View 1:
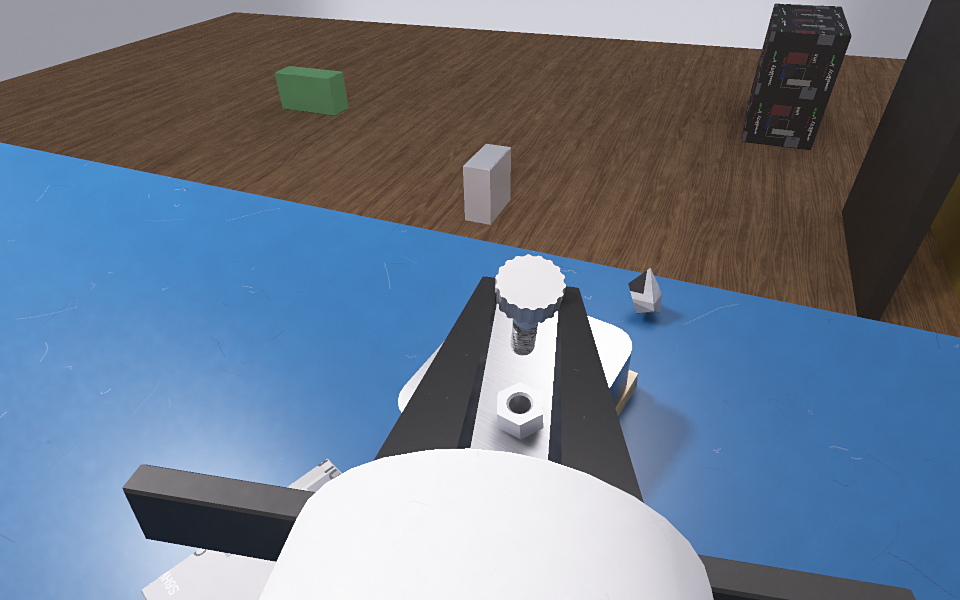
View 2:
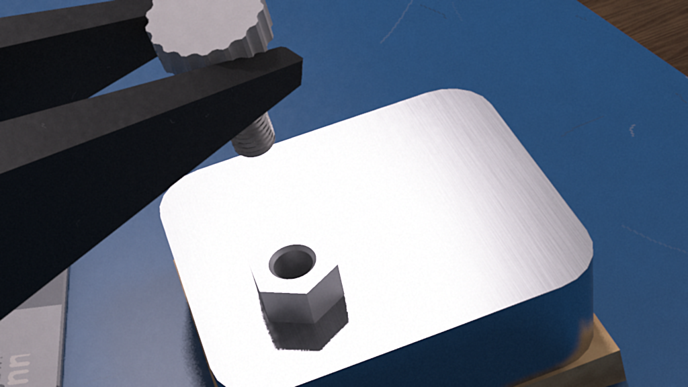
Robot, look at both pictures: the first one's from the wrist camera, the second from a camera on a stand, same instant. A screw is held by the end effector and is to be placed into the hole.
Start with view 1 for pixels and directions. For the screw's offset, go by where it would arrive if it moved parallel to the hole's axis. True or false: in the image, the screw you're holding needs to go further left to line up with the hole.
True
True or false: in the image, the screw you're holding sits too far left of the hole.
False
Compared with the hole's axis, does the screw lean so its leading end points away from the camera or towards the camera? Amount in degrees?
10° away
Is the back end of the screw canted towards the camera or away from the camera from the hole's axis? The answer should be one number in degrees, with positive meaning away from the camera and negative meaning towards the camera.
-10
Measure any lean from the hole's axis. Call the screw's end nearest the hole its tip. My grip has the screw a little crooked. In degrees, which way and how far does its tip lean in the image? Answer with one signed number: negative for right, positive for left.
6°
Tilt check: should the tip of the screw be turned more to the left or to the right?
right
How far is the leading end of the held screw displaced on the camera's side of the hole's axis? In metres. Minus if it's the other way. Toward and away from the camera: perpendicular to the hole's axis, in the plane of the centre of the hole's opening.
+0.0032
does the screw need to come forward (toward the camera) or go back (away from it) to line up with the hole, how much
back, 3.2 mm
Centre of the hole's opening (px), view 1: (519, 403)
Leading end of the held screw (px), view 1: (522, 345)
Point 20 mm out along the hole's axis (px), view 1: (517, 368)
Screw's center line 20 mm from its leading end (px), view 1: (527, 309)
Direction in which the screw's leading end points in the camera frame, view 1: [0.01, 0.58, 0.81]
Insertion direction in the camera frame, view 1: [0.10, 0.71, 0.70]
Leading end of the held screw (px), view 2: (254, 141)
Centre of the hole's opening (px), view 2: (292, 261)
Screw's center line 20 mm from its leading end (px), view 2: (226, 67)
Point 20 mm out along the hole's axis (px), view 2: (273, 189)
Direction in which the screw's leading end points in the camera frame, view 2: [0.18, 0.58, 0.80]
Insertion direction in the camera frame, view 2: [0.15, 0.73, 0.67]
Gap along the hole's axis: 0.0355 m
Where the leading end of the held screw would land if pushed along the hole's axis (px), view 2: (290, 275)
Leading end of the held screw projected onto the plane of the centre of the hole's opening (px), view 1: (526, 410)
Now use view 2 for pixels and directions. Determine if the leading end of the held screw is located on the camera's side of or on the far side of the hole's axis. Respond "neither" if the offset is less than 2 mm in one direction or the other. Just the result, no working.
Camera's side
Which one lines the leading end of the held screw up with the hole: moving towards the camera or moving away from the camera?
Away
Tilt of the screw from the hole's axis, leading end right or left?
Right
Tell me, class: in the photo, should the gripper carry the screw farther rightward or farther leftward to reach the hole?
It should carry it farther rightward.
